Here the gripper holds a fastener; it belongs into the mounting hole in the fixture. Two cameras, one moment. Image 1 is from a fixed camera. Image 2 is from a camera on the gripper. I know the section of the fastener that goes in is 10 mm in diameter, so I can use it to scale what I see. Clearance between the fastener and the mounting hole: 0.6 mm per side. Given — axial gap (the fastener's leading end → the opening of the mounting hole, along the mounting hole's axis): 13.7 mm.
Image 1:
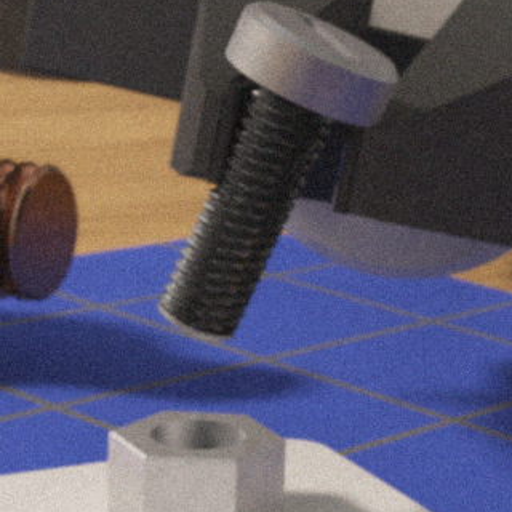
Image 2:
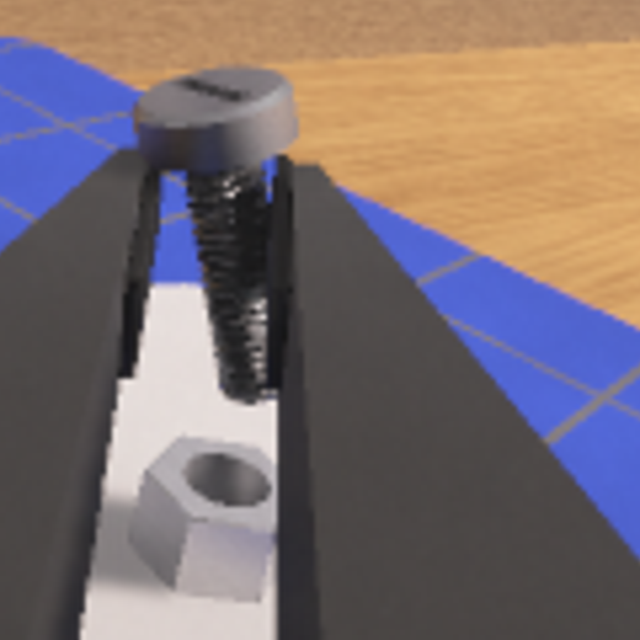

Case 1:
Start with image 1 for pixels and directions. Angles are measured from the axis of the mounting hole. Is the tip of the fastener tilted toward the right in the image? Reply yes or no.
no

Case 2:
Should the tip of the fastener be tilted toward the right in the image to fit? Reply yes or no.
yes

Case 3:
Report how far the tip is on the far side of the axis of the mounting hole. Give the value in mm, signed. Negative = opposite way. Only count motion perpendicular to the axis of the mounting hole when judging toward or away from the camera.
0.8

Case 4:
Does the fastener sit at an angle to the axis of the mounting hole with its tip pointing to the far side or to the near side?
far side

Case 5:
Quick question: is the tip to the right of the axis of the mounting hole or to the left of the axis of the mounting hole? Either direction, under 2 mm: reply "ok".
ok

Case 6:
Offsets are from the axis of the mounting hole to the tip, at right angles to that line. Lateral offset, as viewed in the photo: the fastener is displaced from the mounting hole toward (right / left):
Left
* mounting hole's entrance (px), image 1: [198, 434]
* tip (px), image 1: [194, 322]
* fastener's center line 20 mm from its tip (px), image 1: [263, 174]
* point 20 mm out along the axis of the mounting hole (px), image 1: [202, 273]
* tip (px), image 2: [259, 384]
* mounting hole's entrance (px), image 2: [226, 479]
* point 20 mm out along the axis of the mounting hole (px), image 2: [264, 334]
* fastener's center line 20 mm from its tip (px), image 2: [234, 232]
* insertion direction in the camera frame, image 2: [-0.23, 0.95, 0.21]
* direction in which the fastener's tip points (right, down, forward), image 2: [0.15, 0.97, 0.21]
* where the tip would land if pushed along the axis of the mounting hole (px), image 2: [233, 483]
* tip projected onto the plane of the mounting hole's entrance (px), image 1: [191, 432]

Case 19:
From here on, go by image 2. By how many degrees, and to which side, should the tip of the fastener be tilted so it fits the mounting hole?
22° to the left

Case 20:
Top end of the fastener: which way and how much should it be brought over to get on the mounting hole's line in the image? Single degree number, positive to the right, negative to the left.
22°
